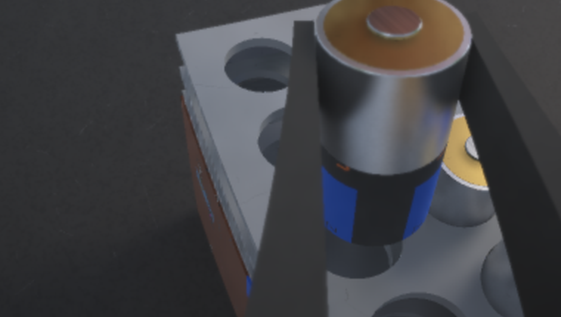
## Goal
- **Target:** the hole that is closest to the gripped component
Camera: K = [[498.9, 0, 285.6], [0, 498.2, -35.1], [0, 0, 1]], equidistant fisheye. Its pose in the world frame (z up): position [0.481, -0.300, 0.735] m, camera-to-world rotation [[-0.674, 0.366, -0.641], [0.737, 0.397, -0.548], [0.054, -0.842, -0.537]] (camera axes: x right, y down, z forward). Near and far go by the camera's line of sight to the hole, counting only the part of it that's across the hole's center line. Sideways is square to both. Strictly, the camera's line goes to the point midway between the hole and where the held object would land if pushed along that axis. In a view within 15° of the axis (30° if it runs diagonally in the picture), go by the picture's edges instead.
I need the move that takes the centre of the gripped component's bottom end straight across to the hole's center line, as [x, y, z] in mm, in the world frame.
[-1.0, -1.8, 0.0]
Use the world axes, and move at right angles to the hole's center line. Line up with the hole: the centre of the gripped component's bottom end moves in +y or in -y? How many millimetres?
-y, 1.8 mm
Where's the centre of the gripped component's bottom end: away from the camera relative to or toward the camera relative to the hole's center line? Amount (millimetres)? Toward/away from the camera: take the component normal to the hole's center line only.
toward, 1.5 mm
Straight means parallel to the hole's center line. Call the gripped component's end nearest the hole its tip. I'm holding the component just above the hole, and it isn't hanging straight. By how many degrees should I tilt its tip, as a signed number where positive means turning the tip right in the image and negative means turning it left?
-6.6°
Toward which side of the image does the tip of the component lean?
Right
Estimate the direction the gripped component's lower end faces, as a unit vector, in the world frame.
[0.01, 0.13, -0.99]
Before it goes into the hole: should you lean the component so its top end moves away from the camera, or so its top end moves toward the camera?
toward
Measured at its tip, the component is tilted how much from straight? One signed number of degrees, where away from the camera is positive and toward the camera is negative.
-2.9°
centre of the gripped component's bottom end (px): (372, 199)
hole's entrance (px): (355, 232)
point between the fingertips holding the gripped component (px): (385, 45)
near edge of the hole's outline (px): (338, 275)
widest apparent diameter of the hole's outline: 103 px
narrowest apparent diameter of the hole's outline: 88 px
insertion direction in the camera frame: [-0.05, 0.84, 0.54]
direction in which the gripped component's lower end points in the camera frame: [0.03, 0.89, 0.46]
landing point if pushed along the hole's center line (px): (357, 237)
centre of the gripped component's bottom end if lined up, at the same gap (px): (369, 193)
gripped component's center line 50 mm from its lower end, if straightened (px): (412, 79)
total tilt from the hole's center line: 7.2 deg
